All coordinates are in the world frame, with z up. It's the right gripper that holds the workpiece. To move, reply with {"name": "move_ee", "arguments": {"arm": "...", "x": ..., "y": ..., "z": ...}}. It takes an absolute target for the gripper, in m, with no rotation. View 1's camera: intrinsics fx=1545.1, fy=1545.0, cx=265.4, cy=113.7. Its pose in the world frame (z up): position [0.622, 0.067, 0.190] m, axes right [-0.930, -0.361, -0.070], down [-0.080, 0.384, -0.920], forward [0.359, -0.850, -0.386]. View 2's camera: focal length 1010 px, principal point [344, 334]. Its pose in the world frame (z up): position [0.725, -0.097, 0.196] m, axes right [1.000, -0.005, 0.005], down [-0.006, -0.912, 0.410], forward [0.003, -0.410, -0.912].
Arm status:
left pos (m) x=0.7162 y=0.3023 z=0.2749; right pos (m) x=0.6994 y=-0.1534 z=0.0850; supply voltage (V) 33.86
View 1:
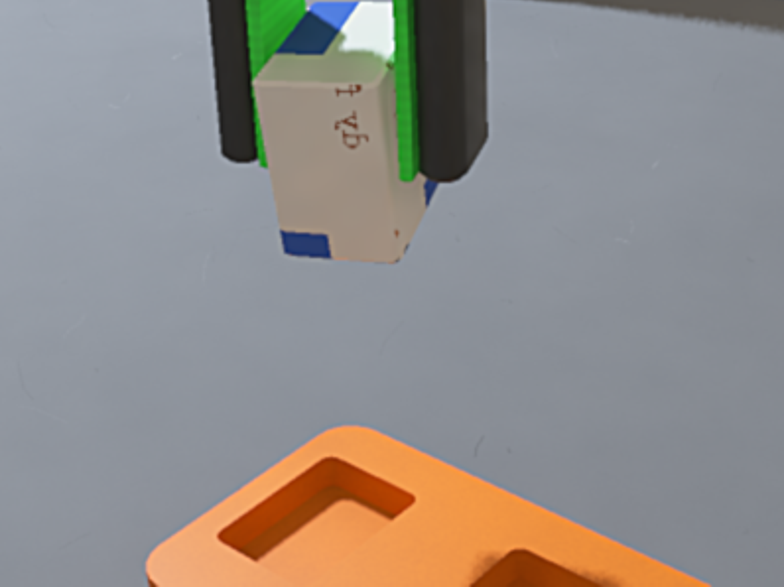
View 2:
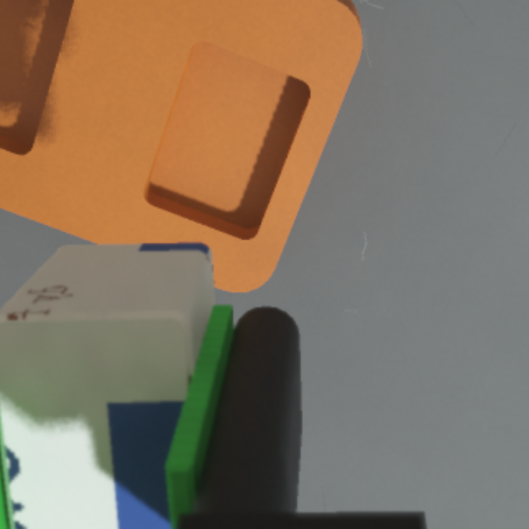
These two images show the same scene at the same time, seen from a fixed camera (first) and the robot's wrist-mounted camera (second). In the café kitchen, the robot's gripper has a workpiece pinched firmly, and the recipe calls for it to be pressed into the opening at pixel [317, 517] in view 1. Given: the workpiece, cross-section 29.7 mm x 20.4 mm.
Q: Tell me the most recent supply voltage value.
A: 33.86 V
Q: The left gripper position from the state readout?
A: x=0.7162 y=0.3023 z=0.2749
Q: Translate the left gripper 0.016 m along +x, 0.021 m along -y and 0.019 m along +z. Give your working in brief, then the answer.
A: Now at x=0.7162 y=0.3023 z=0.2749
Move by x=0.0160 y=-0.0210 z=0.0190
x: 0.7162 + 0.0160 = 0.7322
y: 0.3023 - 0.0210 = 0.2813
z: 0.2749 + 0.0190 = 0.2939
=> {"name": "move_ee", "arguments": {"arm": "left", "x": 0.7322, "y": 0.2813, "z": 0.2939}}
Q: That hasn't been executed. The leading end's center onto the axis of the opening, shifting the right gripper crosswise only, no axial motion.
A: {"name": "move_ee", "arguments": {"arm": "right", "x": 0.7061, "y": -0.1382, "z": 0.0850}}
